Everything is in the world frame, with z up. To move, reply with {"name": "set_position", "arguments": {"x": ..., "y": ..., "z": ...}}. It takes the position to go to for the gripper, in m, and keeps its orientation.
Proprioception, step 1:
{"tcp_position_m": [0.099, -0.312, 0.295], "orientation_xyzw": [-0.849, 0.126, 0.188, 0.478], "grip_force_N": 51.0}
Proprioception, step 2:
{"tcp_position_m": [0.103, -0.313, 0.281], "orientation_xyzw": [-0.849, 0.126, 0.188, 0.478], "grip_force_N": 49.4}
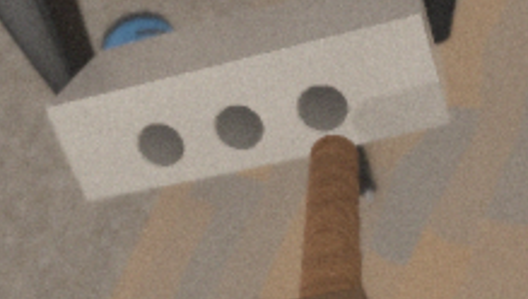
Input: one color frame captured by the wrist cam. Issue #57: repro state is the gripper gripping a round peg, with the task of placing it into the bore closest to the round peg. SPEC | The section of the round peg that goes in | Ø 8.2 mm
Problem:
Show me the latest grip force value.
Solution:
49.4 N
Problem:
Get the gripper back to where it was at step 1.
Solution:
{"name": "set_position", "arguments": {"x": 0.099, "y": -0.312, "z": 0.295}}
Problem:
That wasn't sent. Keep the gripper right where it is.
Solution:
{"name": "set_position", "arguments": {"x": 0.103, "y": -0.313, "z": 0.281}}
